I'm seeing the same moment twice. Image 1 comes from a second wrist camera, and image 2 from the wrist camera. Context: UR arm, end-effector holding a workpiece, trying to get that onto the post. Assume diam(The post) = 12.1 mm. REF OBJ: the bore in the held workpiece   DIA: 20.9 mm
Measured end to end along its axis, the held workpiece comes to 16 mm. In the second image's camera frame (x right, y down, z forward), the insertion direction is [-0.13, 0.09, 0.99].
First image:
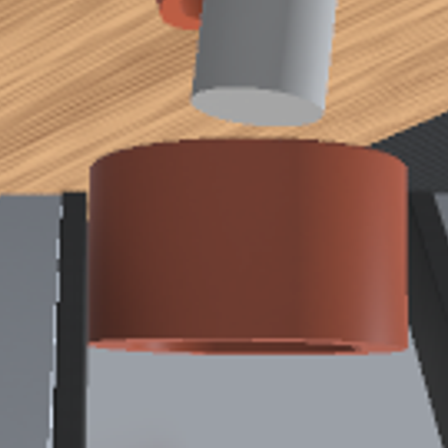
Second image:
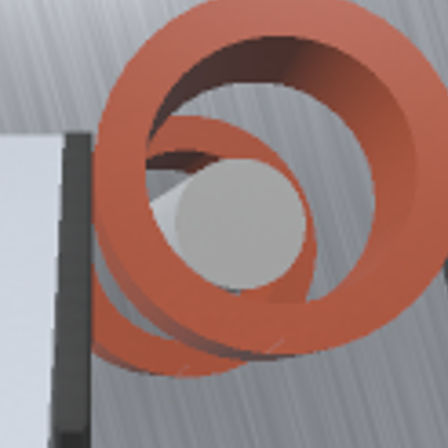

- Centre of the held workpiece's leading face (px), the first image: [246, 169]
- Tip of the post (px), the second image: [240, 223]
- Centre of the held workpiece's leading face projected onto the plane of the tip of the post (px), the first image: [253, 112]
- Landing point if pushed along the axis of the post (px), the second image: [241, 204]
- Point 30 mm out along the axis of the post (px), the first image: [216, 438]
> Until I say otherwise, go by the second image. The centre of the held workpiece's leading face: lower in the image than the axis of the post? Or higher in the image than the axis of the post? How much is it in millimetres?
1.7 mm higher
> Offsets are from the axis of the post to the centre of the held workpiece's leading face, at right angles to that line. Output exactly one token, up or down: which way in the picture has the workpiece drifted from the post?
up
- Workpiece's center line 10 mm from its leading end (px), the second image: [270, 180]
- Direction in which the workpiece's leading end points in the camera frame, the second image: [-0.02, 0.12, 0.99]
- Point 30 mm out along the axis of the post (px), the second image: [335, 184]
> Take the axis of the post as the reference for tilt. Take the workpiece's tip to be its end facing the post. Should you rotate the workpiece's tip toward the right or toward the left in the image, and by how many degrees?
Toward the left, 6.5°
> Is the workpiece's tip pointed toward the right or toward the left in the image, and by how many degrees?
Toward the right, 6.5°
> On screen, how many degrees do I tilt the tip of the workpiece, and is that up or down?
1.9°, up
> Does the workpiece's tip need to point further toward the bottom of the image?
No
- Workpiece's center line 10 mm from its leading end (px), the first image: [245, 277]
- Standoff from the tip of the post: 5.3 mm
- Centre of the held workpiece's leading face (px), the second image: [255, 198]
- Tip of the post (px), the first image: [256, 108]
